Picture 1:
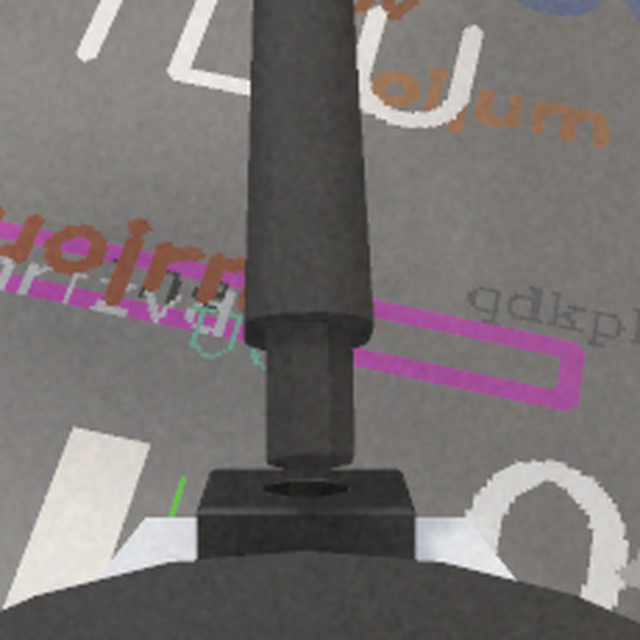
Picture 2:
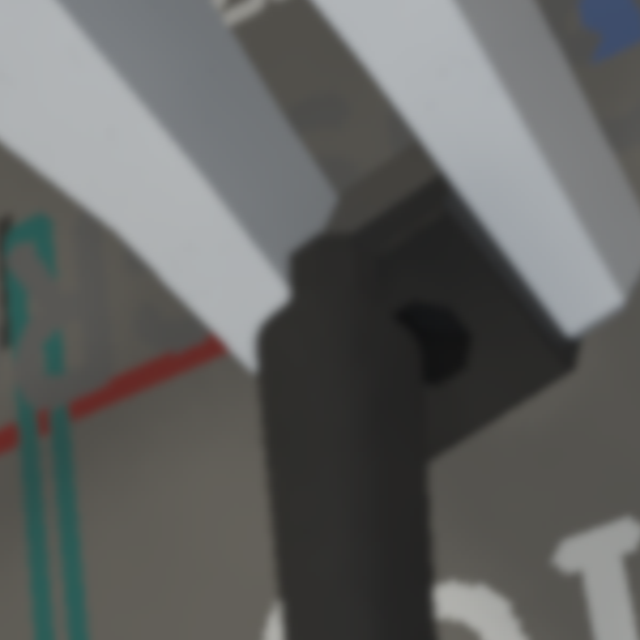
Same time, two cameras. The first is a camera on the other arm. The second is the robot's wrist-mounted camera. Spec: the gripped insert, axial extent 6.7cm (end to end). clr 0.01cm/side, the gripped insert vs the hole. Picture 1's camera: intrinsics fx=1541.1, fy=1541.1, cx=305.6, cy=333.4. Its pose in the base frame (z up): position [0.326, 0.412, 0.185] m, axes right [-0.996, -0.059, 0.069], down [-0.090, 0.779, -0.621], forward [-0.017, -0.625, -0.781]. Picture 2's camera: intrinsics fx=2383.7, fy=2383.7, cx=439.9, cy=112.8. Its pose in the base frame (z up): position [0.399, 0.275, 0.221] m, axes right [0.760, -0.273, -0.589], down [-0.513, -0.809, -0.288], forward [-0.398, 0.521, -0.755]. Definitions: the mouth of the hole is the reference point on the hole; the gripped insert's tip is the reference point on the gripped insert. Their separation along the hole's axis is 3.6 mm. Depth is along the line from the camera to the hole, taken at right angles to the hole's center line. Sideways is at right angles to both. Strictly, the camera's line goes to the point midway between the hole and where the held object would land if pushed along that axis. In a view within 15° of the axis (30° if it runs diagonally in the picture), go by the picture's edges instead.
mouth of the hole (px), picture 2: (425, 345)
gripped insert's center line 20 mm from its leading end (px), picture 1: (305, 182)
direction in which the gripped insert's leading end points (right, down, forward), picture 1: [0.02, 0.97, -0.25]
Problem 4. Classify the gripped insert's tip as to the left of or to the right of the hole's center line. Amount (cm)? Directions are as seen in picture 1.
0.03 cm right
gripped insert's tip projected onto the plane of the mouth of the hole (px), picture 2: (340, 245)
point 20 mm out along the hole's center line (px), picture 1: (306, 214)
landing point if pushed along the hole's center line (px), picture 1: (310, 514)
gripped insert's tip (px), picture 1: (310, 462)
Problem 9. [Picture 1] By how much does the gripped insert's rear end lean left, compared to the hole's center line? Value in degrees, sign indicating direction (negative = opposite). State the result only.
+1
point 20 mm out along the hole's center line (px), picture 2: (377, 479)
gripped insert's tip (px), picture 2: (331, 265)
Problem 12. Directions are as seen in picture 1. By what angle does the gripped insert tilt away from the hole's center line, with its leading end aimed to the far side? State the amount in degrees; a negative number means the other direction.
-20
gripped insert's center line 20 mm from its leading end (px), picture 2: (347, 467)
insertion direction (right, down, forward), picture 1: [0.00, 1.00, 0.10]
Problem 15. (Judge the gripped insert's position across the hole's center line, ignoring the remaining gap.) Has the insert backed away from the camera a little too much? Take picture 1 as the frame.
No
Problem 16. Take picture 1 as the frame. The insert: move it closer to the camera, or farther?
Farther
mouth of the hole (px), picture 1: (306, 487)
